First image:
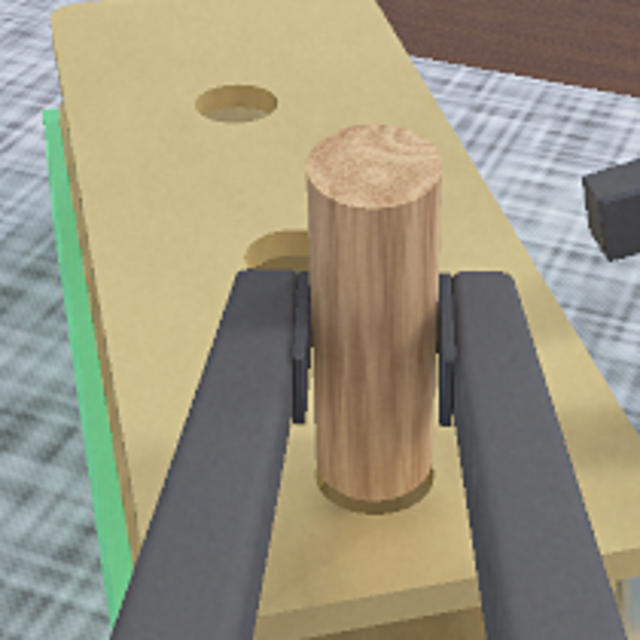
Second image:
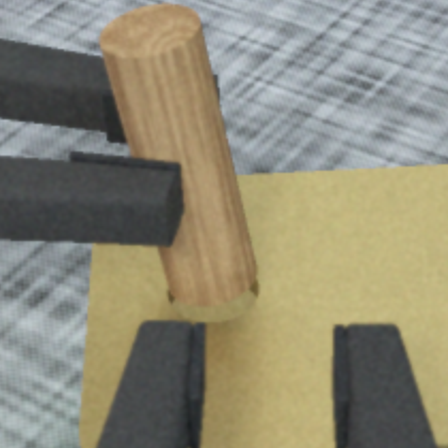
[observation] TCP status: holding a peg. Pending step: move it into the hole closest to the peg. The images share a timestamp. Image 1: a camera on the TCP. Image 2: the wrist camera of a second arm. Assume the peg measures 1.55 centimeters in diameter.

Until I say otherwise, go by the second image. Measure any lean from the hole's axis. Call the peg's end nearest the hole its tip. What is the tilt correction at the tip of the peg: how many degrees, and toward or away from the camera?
3° away from the camera
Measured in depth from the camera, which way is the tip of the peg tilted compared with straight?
Toward the camera
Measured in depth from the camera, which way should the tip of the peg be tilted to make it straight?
Away from the camera
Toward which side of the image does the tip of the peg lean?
Right
